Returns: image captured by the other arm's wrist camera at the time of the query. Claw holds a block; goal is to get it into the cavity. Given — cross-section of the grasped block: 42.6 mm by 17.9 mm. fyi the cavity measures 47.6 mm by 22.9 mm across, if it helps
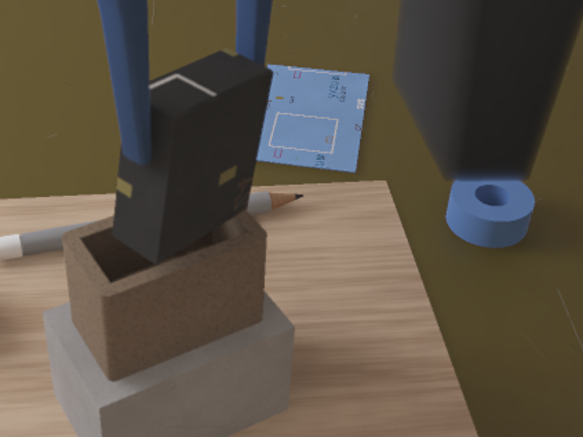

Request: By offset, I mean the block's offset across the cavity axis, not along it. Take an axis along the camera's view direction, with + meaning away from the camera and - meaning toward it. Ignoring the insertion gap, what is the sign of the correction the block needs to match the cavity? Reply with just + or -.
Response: +
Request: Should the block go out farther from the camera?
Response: Yes
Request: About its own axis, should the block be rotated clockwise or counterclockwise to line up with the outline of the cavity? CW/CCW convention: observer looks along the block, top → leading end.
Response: clockwise
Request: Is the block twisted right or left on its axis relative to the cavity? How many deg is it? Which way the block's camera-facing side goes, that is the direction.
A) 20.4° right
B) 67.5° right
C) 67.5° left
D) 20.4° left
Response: A
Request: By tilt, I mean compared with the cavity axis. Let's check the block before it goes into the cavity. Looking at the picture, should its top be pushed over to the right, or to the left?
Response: Left
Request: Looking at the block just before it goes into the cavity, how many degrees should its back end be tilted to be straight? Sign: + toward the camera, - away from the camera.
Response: +3.9°
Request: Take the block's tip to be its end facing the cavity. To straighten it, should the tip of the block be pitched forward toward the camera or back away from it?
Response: The tip should be pitched back away from the camera.
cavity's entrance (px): (164, 234)
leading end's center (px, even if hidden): (181, 224)
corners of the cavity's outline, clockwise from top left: (79, 238), (212, 191), (249, 231), (110, 283)
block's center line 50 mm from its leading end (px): (202, 80)
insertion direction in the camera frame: [0.03, 0.78, 0.63]
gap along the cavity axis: 6.1 mm
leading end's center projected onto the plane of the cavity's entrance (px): (181, 238)
